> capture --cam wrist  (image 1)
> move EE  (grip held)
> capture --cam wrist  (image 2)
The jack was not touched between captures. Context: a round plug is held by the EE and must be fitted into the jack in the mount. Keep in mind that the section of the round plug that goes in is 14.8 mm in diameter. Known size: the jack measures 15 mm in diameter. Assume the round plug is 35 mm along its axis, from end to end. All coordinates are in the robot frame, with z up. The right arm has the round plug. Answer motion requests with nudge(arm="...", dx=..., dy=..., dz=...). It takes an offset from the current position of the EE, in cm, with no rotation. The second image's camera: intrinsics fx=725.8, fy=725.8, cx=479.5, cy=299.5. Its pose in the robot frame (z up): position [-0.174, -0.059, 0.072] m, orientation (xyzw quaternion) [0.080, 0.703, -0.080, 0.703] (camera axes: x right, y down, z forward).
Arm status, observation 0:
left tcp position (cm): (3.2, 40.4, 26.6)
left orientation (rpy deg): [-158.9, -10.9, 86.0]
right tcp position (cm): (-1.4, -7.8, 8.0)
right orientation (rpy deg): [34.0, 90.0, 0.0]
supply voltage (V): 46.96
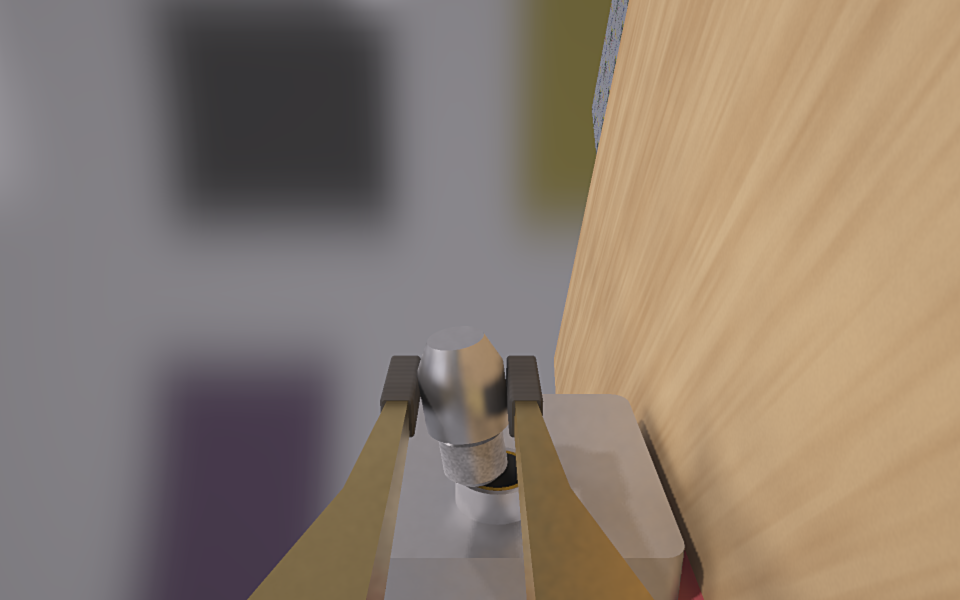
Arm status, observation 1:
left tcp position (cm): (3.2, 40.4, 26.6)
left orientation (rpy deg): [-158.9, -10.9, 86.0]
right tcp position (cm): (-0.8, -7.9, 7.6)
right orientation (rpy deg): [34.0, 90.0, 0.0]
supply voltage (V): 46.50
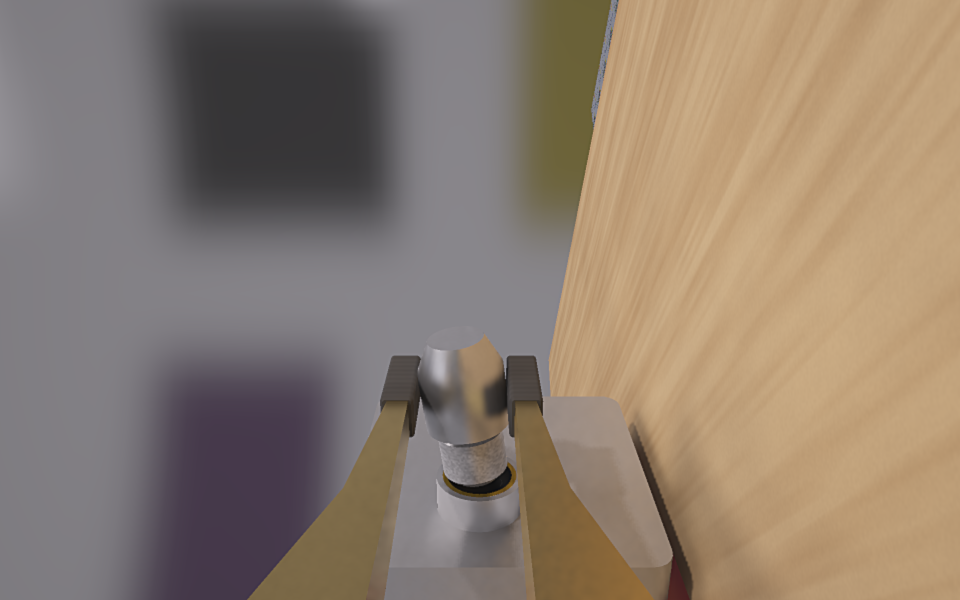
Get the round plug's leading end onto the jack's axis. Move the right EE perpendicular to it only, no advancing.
nudge(arm="right", dx=0.1, dy=0.0, dz=-0.1)

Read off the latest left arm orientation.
[-158.9, -10.9, 86.0]
